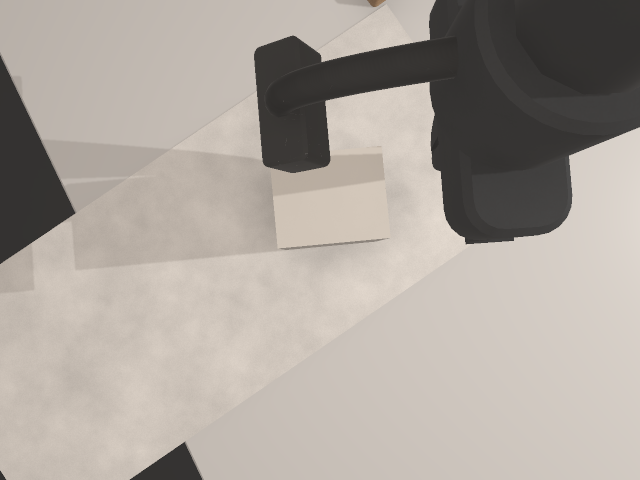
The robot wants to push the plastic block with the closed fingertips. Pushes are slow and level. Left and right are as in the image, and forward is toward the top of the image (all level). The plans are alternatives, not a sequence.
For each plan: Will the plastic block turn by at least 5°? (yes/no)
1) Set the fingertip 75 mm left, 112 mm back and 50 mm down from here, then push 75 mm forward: no
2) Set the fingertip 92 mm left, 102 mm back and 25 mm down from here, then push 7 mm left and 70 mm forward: yes
